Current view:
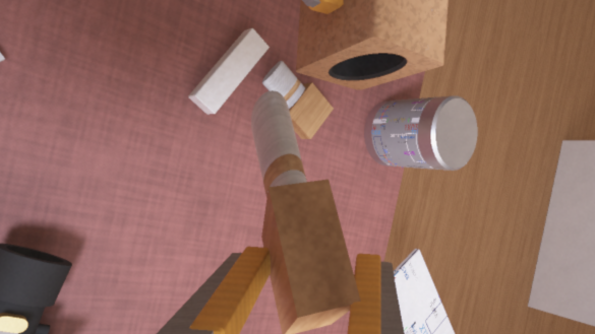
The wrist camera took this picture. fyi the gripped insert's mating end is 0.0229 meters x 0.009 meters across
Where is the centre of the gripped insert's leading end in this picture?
(269, 117)
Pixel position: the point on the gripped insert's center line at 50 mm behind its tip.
(315, 316)
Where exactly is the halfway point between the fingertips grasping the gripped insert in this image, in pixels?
(313, 263)
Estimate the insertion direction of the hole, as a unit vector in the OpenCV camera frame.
[0.07, -1.00, -0.01]
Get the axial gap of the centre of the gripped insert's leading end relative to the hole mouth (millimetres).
16 mm
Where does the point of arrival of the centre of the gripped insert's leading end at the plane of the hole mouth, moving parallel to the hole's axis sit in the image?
(273, 53)
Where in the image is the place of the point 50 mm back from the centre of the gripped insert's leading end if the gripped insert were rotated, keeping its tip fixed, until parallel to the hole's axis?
(255, 319)
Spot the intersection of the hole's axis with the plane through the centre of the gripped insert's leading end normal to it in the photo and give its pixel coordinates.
(361, 128)
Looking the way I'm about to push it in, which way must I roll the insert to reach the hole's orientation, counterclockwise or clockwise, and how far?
Clockwise, 20°.
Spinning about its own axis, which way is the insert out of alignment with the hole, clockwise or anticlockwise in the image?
It's out anticlockwise.
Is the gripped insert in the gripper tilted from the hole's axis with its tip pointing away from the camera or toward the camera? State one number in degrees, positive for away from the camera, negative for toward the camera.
19
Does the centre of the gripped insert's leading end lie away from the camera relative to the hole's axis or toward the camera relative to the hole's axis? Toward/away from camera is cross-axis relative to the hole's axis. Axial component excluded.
Toward
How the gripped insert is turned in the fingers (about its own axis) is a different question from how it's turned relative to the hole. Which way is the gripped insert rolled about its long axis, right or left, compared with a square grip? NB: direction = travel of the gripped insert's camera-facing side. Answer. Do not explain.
Right
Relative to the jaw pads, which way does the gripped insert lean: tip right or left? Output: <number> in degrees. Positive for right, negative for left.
-19
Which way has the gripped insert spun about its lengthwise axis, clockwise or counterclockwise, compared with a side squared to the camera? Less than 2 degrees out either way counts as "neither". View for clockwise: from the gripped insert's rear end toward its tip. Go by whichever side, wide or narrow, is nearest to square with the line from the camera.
Clockwise
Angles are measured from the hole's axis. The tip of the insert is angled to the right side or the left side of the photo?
It is angled to the left side.
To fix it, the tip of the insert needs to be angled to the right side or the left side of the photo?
It needs to be angled to the right side.
